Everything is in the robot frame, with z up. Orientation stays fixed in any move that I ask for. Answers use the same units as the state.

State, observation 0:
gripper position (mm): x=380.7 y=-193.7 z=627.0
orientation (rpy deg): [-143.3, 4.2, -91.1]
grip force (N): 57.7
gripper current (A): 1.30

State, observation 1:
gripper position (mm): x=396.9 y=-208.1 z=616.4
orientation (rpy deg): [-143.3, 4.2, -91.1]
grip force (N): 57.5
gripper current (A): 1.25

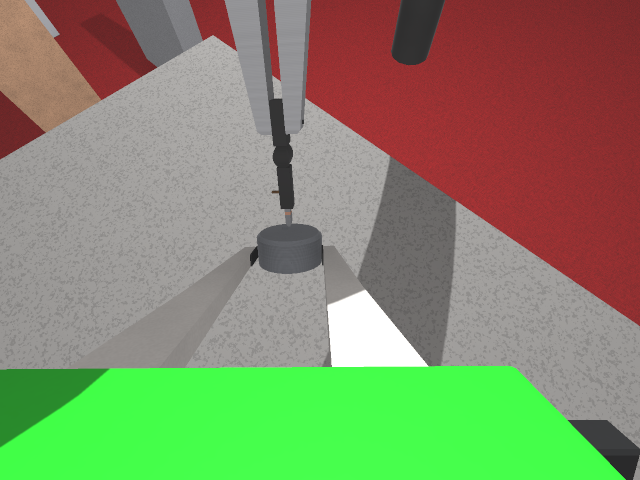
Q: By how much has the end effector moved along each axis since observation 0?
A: x=16.2 y=-14.4 z=-10.6
